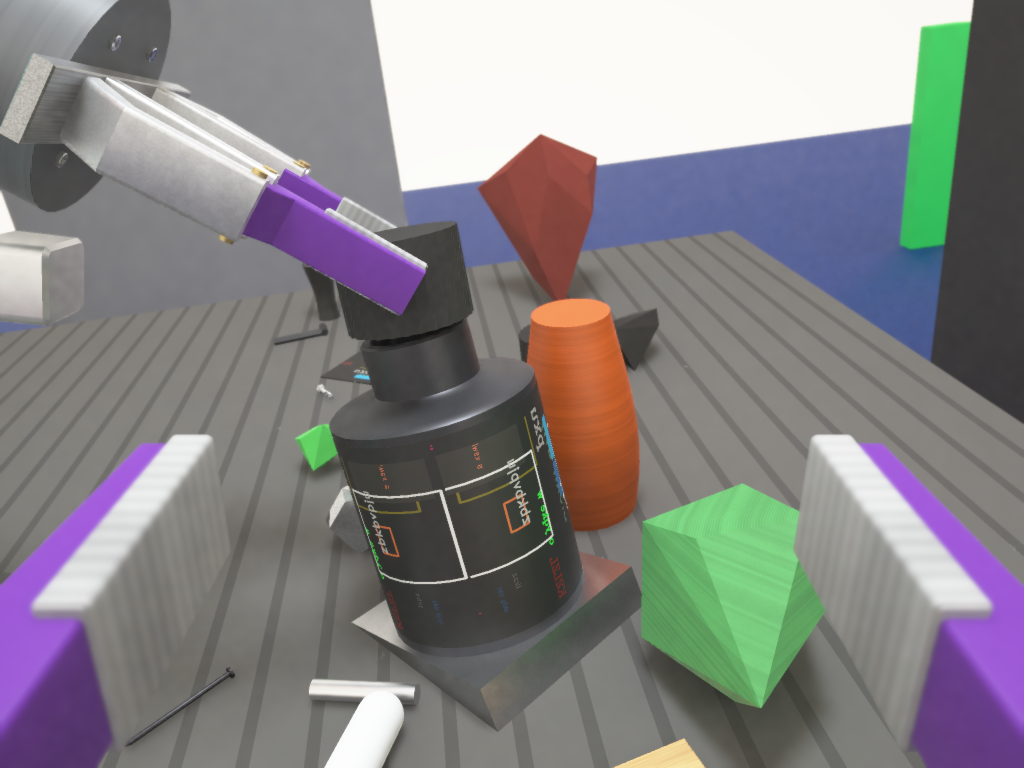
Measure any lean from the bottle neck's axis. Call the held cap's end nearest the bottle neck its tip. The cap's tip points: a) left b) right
a
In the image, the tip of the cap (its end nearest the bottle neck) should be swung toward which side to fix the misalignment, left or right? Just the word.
right
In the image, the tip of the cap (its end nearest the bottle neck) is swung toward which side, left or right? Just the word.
left
